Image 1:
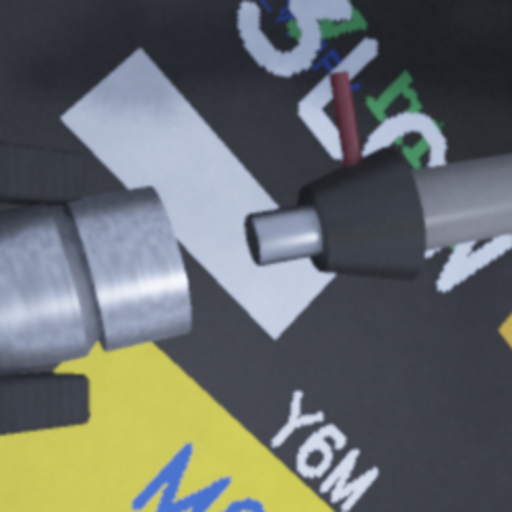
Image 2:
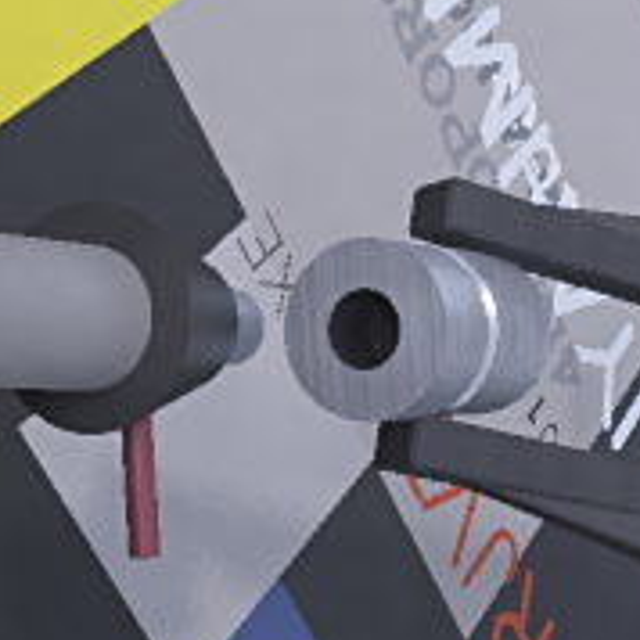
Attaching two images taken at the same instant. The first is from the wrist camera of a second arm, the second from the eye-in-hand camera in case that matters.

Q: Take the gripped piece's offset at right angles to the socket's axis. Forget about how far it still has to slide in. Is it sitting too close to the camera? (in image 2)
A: No
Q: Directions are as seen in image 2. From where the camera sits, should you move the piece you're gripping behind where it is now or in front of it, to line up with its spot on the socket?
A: In front
